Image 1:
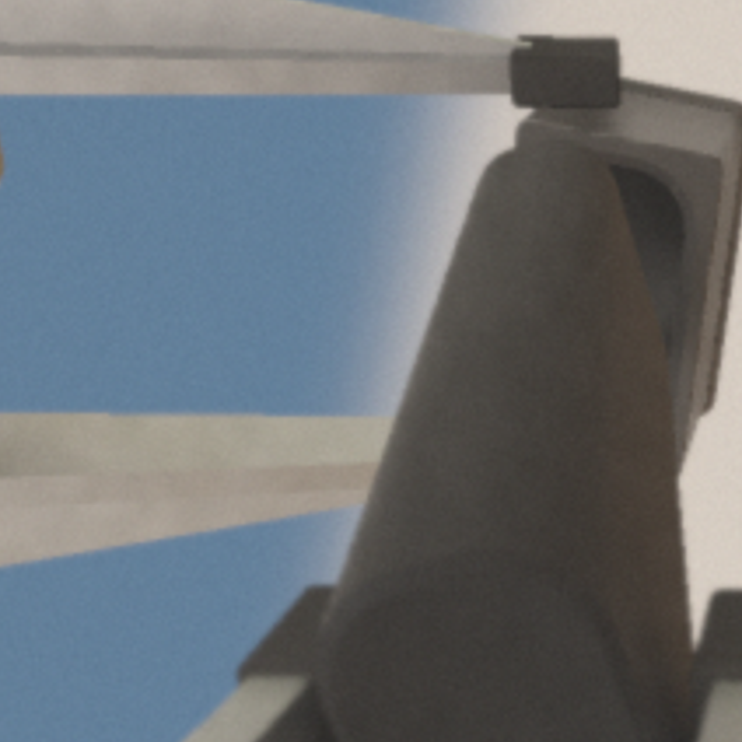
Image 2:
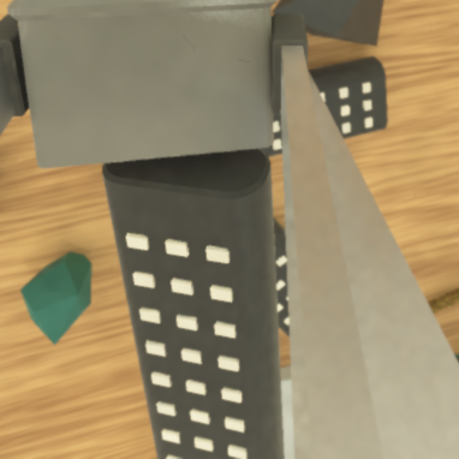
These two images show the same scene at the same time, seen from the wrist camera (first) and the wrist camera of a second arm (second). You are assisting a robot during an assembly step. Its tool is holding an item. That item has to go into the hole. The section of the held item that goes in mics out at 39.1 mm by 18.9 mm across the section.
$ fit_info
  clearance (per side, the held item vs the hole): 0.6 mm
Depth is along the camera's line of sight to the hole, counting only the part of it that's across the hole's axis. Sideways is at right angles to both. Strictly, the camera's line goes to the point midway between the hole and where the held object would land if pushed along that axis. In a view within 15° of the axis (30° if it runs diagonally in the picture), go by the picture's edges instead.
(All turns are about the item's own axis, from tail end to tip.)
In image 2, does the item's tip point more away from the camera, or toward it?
Toward

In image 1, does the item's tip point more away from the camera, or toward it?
Away

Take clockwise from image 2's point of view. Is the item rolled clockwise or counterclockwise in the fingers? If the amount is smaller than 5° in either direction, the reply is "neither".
Clockwise

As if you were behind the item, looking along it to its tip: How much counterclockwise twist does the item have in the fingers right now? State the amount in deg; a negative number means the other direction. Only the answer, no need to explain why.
13
